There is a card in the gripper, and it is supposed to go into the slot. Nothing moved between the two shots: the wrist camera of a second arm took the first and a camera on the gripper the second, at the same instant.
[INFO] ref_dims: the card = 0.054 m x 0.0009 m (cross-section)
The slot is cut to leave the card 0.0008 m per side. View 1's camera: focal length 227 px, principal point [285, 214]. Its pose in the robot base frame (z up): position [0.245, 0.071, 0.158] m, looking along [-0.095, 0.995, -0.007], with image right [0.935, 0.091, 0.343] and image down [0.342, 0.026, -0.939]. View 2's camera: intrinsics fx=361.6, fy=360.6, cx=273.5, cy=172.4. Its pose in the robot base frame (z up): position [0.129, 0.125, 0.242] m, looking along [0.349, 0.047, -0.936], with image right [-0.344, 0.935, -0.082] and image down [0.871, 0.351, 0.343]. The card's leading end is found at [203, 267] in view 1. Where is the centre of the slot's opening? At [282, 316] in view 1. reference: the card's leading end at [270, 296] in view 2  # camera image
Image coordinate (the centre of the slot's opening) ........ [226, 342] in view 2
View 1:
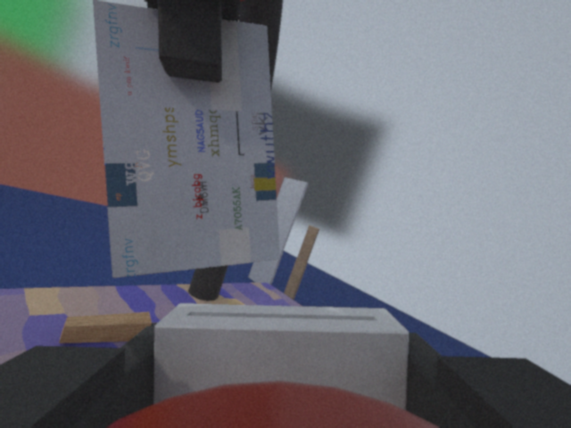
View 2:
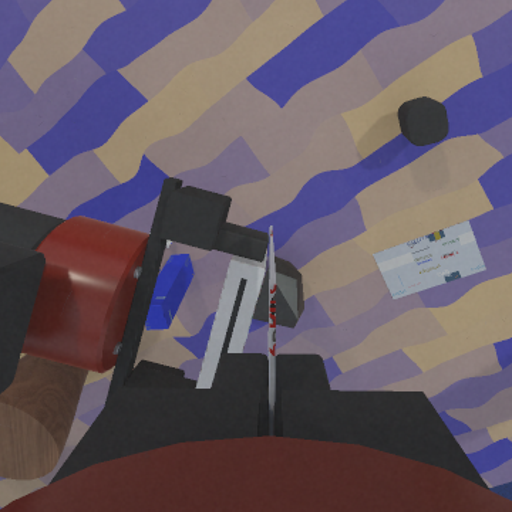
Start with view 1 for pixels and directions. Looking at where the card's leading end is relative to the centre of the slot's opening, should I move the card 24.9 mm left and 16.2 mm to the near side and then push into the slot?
No. That move goes the wrong way. Tilt the card's back end 5 degrees right, pivoting on its tip. Twist it 15 degrees clockwise, as seen from its back end. Move the card 24.9 mm right and 16.2 mm to the near side. Then guide it straight in.
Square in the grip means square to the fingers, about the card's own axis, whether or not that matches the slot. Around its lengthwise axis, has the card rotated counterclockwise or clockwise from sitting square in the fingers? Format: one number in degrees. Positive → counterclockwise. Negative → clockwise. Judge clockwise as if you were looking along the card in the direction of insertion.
0
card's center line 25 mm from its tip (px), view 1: [199, 195]
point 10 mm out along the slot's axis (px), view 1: [283, 282]
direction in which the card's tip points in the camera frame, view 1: [0.06, 1.00, 0.02]
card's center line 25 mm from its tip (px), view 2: [270, 320]
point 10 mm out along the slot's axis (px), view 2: [223, 356]
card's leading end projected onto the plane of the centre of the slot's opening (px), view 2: [270, 286]
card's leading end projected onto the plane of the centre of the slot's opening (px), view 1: [203, 298]
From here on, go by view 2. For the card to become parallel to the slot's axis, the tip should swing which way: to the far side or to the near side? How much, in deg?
5 degrees to the near side
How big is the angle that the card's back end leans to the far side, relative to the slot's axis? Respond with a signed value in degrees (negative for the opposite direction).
-5
